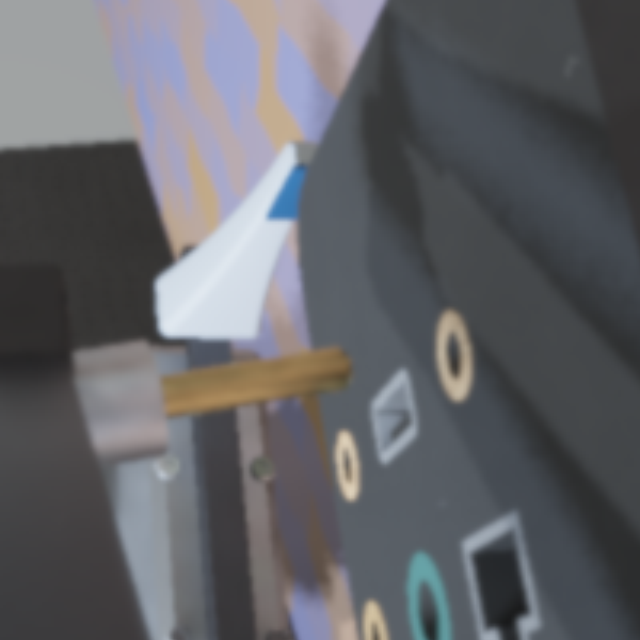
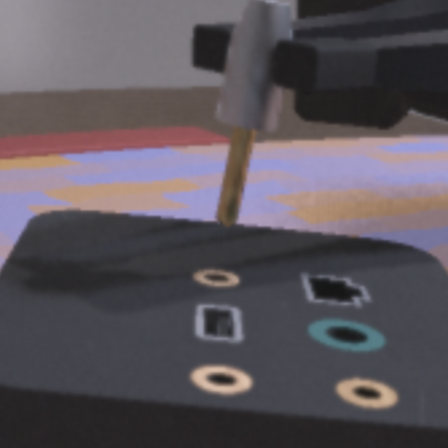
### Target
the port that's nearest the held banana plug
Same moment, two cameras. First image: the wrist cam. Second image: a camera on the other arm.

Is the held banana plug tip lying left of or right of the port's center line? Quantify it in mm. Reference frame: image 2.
0.6 mm right
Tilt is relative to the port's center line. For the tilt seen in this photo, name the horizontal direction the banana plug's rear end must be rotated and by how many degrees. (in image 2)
Left, 5°
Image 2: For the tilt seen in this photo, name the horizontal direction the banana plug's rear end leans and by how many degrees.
Right, 5°
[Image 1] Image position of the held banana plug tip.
(347, 367)
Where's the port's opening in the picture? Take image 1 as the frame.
(454, 355)
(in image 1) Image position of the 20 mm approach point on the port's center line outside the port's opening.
(237, 370)
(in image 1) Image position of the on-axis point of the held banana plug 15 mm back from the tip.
(186, 393)
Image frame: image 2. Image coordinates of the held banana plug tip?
(225, 223)
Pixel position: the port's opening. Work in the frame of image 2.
(216, 278)
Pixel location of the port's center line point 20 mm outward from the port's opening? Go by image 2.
(228, 168)
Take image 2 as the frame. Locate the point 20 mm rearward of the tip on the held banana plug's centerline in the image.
(248, 112)
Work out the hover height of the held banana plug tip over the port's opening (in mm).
10.1
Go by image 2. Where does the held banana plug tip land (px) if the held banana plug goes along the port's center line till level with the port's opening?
(219, 277)
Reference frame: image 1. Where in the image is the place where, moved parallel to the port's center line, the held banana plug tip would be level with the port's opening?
(457, 359)
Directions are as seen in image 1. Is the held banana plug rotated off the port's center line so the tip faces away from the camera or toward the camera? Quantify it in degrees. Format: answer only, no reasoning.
2° away
